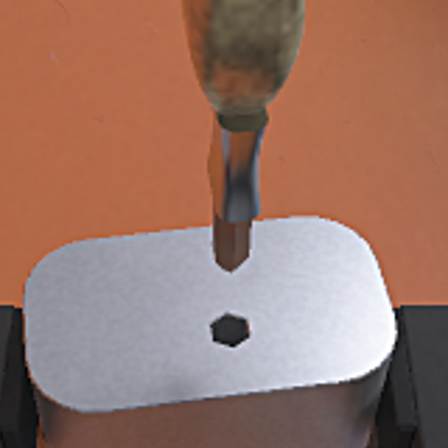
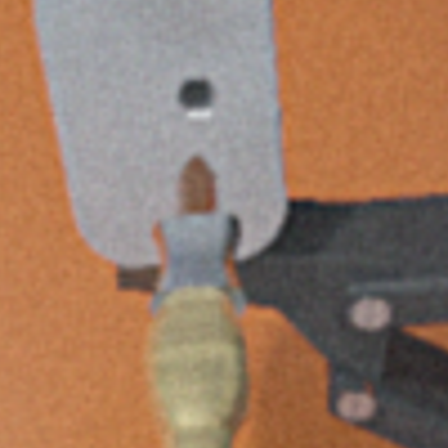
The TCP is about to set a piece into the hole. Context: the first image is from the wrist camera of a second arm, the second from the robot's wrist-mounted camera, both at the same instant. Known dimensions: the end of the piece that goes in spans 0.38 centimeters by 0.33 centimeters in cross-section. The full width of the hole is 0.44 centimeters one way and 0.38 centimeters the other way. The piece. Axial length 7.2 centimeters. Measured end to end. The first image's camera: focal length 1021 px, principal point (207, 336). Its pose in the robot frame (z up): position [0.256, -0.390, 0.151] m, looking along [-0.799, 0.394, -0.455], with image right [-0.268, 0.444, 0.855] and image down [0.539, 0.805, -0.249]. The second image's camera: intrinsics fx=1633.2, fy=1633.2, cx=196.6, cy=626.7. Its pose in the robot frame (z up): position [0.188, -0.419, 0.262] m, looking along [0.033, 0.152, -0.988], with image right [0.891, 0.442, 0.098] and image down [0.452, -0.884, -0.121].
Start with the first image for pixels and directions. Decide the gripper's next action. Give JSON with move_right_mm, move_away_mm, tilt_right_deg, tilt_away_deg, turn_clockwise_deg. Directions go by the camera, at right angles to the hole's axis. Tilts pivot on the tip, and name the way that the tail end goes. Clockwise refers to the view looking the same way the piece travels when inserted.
{"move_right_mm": 0.2, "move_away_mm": 0.0, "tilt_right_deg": 0, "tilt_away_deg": 0, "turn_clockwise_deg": 0}
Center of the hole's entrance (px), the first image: (229, 329)
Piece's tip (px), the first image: (229, 266)
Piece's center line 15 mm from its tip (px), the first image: (234, 154)
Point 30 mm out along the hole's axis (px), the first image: (238, 114)
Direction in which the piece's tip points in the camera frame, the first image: [-0.01, 0.58, 0.81]
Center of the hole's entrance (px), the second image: (196, 96)
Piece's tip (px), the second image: (197, 161)
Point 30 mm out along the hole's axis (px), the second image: (197, 290)
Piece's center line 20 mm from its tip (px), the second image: (197, 295)
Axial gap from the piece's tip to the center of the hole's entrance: 11 mm
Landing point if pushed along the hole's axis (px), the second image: (196, 98)
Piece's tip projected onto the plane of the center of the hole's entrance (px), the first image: (227, 329)
